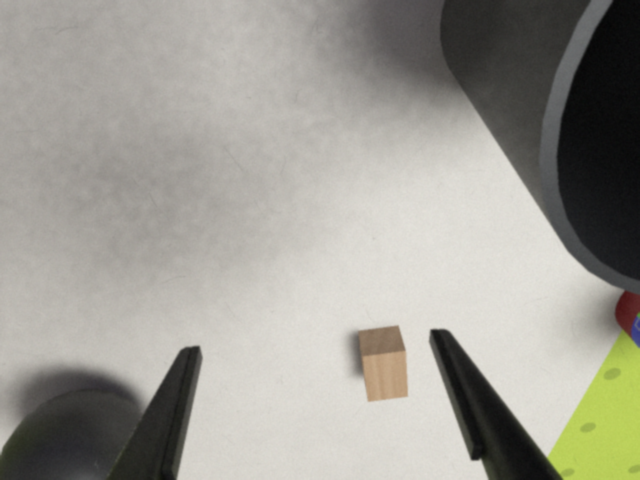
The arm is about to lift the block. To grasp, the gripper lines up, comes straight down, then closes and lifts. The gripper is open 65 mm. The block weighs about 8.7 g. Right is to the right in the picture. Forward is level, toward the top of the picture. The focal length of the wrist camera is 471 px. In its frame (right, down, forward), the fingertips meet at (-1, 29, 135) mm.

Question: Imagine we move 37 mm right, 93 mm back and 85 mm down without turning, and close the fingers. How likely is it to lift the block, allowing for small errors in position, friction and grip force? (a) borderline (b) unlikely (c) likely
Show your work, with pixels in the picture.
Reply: Open fingertips: (317, 359) and (435, 350)
Their height above the table: 4 mm
Way in: clear.
The fingers overlap it by 15 mm from their tips.
Width at the pads: 21 mm
Once gripped, the pads press on it about 5° from head-on.
Weight: about 8.7 g
Center of mass: (383, 363), 2 mm horizontally from the middle of where it's gripped
The pads can hold that.
Answer: c

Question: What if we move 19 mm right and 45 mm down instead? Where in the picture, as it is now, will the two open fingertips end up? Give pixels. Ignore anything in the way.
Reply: (273, 259) and (448, 248)

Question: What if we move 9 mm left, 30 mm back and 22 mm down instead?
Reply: (197, 367) and (378, 354)

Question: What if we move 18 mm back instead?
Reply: (209, 394) and (421, 378)

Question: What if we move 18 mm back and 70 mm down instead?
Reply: (233, 264) and (383, 254)
